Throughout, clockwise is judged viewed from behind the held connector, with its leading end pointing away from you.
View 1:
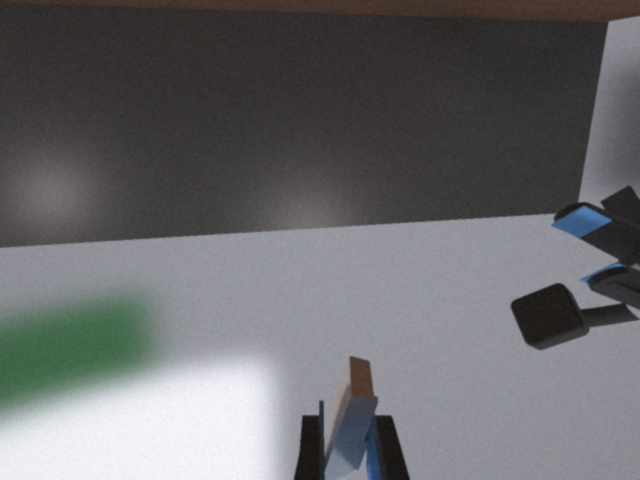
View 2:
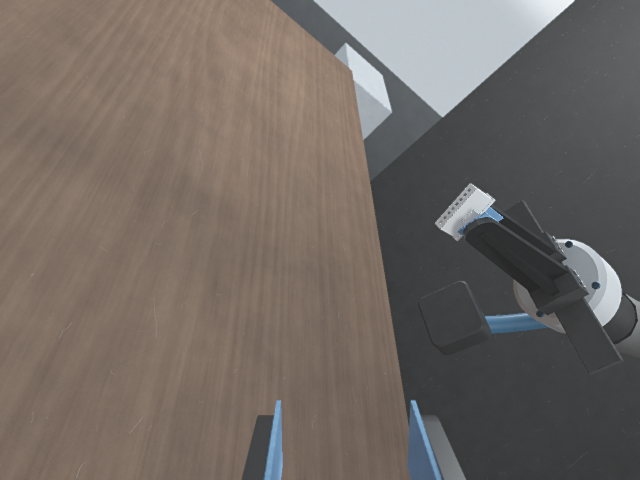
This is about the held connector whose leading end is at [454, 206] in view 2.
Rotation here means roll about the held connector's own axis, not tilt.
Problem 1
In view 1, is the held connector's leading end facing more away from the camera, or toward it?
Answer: away
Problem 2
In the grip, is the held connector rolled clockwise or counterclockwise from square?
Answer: clockwise
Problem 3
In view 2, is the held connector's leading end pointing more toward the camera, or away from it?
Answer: toward
